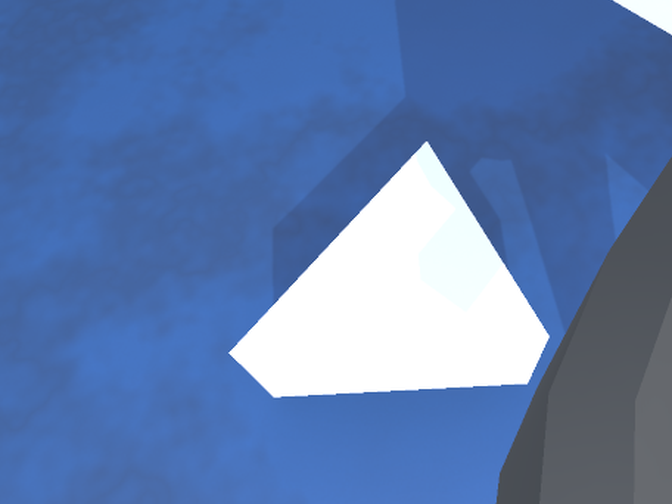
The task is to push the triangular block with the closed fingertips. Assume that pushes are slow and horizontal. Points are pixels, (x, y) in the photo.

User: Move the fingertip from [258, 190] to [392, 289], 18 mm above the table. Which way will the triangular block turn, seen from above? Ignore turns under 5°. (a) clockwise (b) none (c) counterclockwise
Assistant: b
